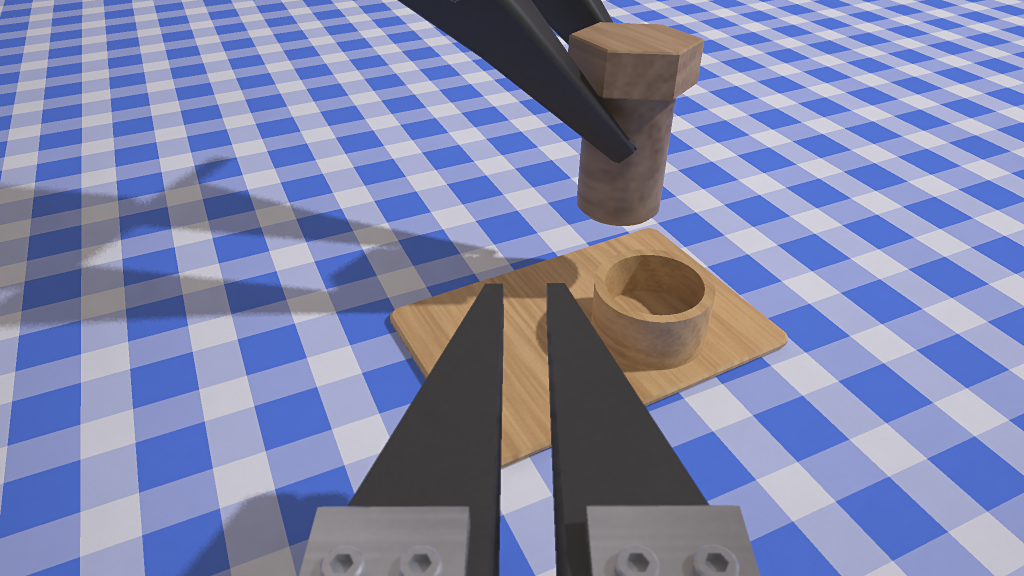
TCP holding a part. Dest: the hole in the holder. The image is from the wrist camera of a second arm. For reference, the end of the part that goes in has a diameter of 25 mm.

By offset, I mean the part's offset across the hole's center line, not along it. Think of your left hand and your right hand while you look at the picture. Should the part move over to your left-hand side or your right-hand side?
It should move over to the right-hand side.
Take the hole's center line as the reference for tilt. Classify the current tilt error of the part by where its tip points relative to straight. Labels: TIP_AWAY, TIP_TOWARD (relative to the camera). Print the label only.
TIP_TOWARD
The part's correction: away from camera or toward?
Toward the camera.
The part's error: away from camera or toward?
Away from the camera.
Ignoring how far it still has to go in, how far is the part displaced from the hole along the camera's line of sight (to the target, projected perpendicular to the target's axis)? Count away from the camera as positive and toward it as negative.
+27 mm
